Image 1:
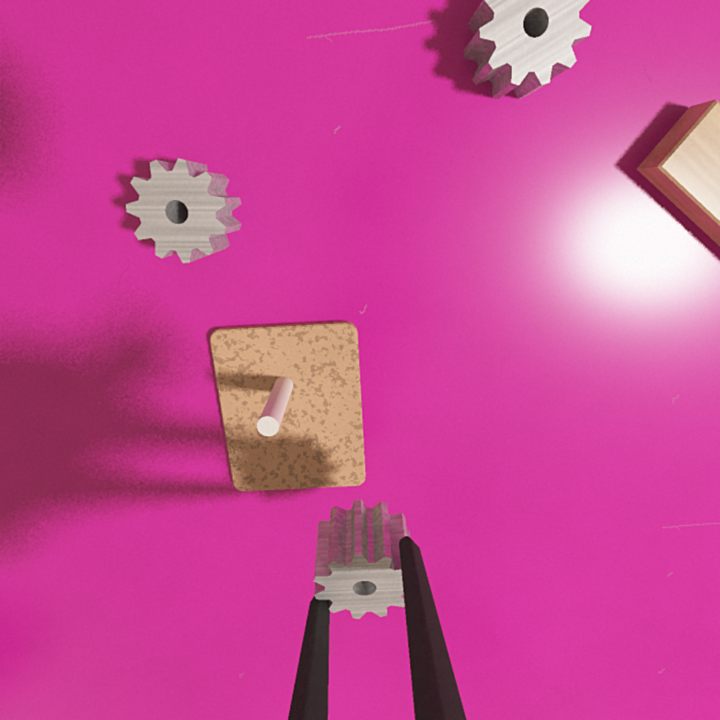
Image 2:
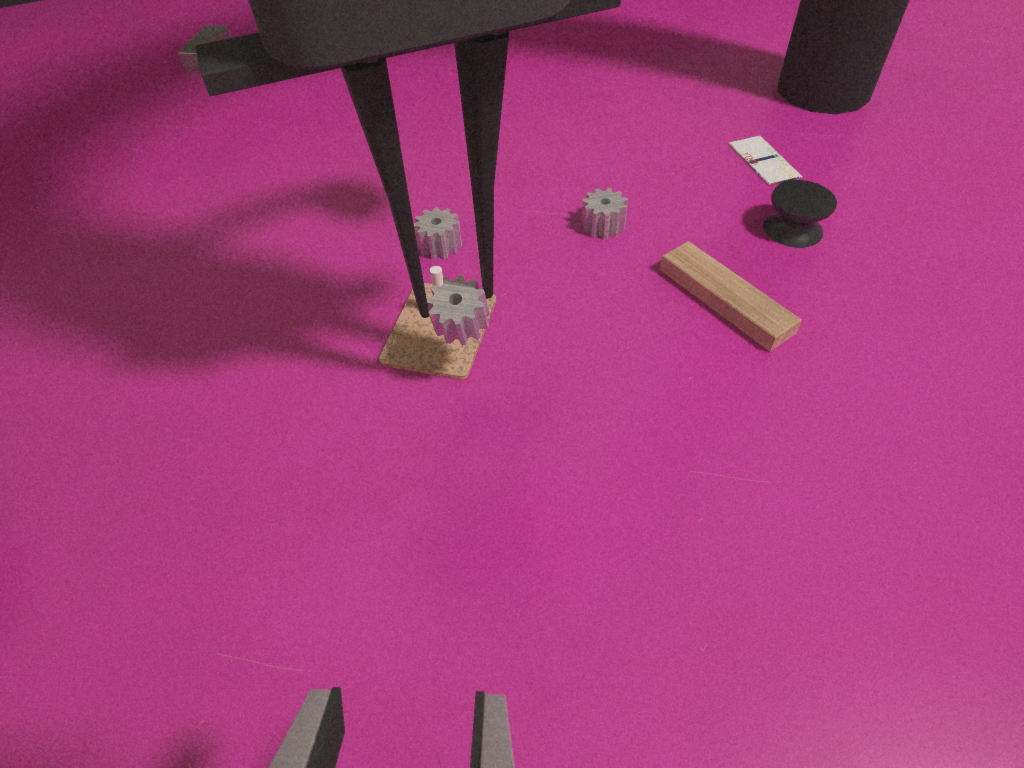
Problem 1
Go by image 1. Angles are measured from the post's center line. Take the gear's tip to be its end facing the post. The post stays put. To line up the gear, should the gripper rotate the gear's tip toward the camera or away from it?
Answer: Rotate the tip 11° away from the camera.
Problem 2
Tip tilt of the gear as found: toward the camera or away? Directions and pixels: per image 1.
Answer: As found, the tip is tilted 11° toward the camera.
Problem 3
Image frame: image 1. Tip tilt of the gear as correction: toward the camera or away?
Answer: As correction, the tip should be tilted 11° away from the camera.
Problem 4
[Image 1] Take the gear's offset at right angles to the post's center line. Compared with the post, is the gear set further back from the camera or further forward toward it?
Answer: Further back
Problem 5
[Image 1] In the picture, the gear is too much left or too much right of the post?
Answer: Too much right
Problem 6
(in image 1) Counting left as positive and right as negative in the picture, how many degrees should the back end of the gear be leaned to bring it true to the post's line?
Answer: 2°
